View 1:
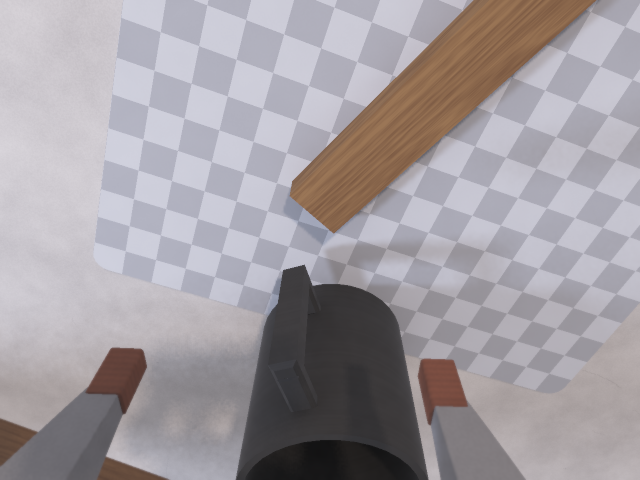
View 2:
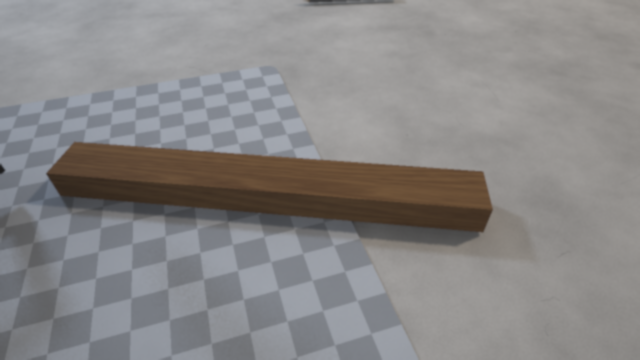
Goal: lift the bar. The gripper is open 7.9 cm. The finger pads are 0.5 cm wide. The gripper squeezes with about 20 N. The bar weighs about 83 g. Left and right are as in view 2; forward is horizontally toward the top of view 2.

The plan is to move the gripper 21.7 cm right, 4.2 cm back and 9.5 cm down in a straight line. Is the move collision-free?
Yes
